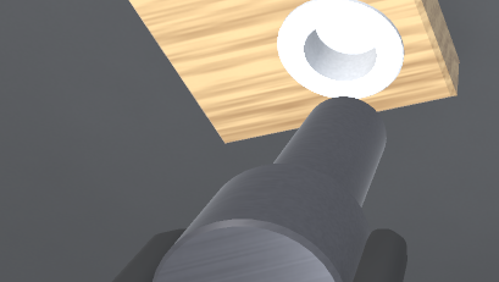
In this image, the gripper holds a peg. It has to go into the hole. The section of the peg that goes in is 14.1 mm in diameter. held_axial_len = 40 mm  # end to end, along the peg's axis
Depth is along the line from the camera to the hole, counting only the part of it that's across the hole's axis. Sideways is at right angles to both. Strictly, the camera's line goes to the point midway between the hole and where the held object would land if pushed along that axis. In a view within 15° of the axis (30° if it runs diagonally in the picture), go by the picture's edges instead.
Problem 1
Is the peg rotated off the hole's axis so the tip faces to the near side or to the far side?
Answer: Far side

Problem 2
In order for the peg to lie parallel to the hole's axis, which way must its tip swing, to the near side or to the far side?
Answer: Near side

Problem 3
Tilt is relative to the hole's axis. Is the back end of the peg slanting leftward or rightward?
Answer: It slants leftward.

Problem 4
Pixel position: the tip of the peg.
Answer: [345, 135]

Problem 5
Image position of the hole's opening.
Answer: [340, 53]

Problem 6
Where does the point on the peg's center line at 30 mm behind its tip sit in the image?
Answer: [283, 247]

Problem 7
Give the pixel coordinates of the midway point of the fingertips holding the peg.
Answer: [284, 242]

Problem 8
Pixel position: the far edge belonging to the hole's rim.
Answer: [332, 79]

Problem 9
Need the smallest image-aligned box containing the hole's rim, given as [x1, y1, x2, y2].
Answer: [303, 23, 376, 80]

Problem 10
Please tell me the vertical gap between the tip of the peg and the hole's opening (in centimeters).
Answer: 2.09 cm

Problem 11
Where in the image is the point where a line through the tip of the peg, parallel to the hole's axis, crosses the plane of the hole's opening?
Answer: [366, 59]
